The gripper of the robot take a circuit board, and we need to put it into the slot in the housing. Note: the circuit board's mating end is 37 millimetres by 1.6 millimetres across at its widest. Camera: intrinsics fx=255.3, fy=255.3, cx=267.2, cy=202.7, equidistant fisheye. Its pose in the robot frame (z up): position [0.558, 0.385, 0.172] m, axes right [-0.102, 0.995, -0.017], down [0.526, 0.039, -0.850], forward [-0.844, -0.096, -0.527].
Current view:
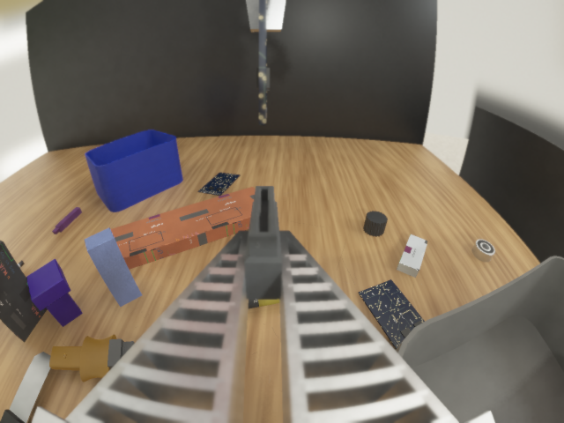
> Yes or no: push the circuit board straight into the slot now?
Yes. It's lined up and straight, so guide it straight in.

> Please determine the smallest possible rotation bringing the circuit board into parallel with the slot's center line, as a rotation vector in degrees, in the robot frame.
[0, 0, 0]

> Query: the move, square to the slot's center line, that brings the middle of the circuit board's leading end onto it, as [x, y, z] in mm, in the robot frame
[0.0, 0.0, 0.0]

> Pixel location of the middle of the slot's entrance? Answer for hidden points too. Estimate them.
(264, 204)

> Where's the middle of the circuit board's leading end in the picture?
(263, 120)

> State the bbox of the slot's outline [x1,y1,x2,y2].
[258, 187, 268, 230]

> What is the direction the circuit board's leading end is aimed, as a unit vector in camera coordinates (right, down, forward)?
[0.00, 0.93, 0.38]

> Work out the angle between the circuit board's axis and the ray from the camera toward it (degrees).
86.4°

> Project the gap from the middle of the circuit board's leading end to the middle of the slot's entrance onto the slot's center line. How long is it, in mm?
29.1 mm

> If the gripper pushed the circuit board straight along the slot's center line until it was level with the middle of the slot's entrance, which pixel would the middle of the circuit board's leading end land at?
(264, 204)

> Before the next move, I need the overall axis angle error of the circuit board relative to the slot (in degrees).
0.0°
